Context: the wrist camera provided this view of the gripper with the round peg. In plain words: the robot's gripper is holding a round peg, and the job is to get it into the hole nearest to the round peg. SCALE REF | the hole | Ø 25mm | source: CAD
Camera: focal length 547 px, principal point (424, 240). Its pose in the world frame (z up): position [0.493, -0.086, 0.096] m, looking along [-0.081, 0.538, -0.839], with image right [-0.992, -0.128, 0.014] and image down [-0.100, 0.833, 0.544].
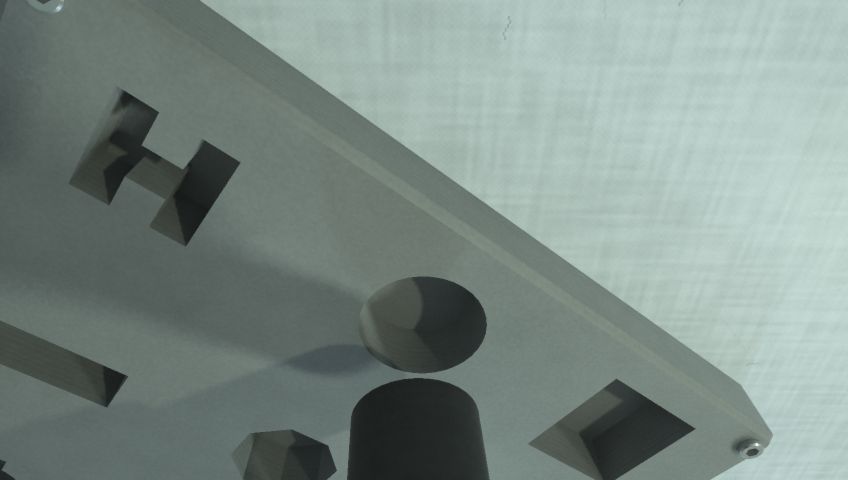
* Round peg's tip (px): (415, 420)
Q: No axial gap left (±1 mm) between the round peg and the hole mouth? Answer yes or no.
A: No
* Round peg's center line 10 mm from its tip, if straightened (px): (415, 470)
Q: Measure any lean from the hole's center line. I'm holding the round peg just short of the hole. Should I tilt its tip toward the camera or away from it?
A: Away from the camera.
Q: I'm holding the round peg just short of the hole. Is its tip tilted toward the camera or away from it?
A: Toward the camera.
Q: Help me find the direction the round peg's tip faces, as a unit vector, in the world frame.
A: [0.05, -0.04, -1.00]
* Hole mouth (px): (422, 328)
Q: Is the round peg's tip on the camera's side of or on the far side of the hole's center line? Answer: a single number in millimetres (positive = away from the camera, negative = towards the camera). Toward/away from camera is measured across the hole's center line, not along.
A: 9.8
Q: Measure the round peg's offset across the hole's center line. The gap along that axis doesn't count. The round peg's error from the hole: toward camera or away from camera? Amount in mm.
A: Away from camera, 9.8 mm.
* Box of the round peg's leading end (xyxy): [350, 378, 478, 458]
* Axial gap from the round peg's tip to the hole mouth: 14.1 mm
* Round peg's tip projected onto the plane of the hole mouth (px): (415, 364)
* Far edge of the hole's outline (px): (422, 373)
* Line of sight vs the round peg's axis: 54°
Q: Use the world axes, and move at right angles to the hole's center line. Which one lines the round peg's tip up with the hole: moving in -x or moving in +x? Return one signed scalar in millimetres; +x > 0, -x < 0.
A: -0.3
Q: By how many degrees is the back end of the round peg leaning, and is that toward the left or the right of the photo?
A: 2°, toward the right.
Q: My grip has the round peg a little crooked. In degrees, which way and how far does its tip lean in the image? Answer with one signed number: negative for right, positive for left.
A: 2°
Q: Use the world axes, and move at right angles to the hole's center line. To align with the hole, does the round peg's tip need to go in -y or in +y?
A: -y
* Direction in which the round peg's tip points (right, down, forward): [-0.05, -0.58, 0.81]
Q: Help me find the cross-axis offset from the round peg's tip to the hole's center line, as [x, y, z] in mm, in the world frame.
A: [-0.3, -9.9, 0.0]
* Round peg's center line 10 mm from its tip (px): (417, 471)
